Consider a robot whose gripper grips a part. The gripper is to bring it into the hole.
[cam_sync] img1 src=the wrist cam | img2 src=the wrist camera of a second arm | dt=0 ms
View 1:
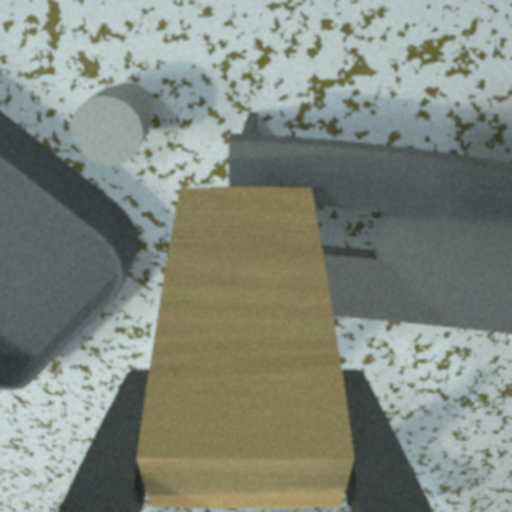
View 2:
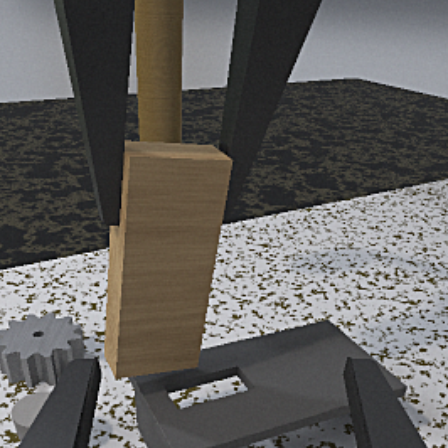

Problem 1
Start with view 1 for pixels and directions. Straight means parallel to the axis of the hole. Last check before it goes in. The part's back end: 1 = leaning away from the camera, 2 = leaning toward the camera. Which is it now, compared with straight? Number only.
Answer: 1
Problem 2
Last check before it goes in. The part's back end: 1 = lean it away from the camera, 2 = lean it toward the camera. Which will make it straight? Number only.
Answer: 2
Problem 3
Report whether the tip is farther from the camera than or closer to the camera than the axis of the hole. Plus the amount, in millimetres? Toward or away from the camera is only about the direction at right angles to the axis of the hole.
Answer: 10 mm closer
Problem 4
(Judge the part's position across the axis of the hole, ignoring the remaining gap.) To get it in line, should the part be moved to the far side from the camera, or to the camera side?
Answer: To the far side from the camera, 10 mm.
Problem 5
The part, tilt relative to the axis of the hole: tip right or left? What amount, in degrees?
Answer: 7 deg left
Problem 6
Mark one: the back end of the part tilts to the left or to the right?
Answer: right
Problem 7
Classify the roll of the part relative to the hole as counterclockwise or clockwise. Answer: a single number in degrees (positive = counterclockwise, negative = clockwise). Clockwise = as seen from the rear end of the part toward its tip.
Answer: 0
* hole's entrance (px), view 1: [321, 230]
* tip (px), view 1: [245, 212]
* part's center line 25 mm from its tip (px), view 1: [245, 266]
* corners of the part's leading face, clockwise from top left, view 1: [179, 187], [311, 187], [307, 237], [183, 237]
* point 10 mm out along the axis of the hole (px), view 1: [321, 248]
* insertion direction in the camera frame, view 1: [0.12, -0.71, 0.70]
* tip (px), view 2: [151, 361]
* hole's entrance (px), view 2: [209, 386]
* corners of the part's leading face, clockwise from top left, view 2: [104, 355], [182, 345], [197, 367], [115, 379]
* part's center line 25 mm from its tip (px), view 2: [156, 310]
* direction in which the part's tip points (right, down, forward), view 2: [-0.16, 0.81, 0.57]
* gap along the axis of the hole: 12 mm
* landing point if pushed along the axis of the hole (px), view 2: [152, 383]
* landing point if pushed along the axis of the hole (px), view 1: [250, 193]
